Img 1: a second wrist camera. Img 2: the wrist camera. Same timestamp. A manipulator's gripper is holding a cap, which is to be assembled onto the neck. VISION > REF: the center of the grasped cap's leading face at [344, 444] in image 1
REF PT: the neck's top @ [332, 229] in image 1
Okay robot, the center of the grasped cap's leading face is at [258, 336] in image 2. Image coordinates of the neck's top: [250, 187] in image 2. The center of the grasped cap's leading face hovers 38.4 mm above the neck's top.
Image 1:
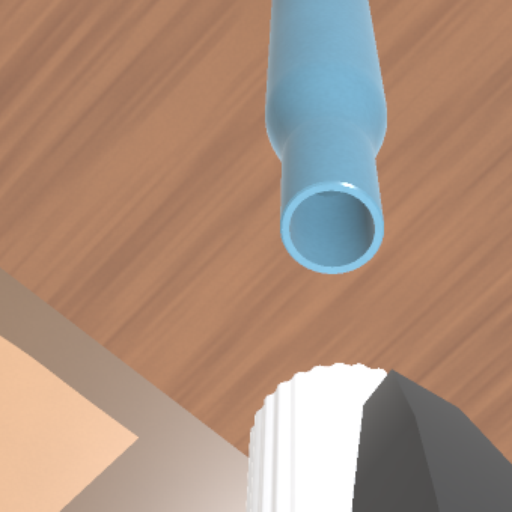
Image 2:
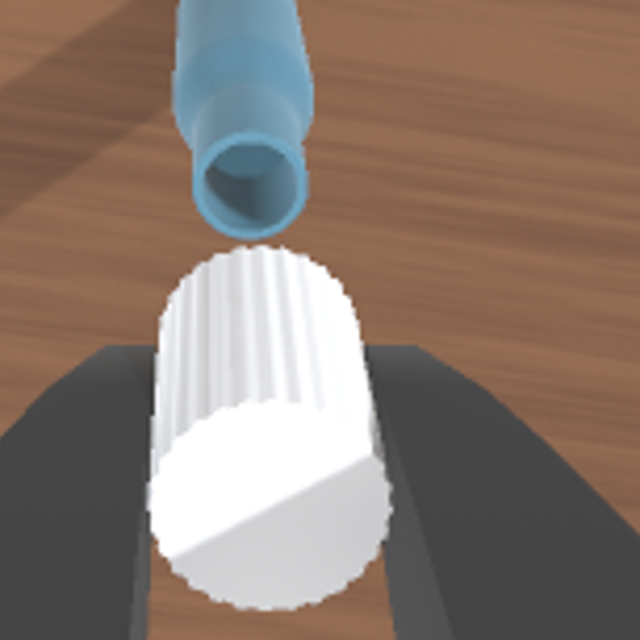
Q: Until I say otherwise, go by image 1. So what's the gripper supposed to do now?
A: It's lined up and straight, so guide it straight on.
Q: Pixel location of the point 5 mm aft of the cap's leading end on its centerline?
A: [347, 484]
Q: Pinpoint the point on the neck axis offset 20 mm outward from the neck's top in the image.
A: [337, 326]
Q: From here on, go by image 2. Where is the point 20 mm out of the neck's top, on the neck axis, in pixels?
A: [255, 256]
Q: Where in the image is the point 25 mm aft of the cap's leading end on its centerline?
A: [268, 481]
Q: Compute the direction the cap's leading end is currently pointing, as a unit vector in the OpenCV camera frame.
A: [0.00, -0.33, 0.94]
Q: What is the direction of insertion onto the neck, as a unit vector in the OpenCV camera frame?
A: [0.00, -0.33, 0.94]
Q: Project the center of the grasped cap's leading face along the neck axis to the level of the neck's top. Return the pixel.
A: [247, 187]
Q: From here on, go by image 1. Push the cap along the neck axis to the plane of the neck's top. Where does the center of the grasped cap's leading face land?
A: [332, 227]
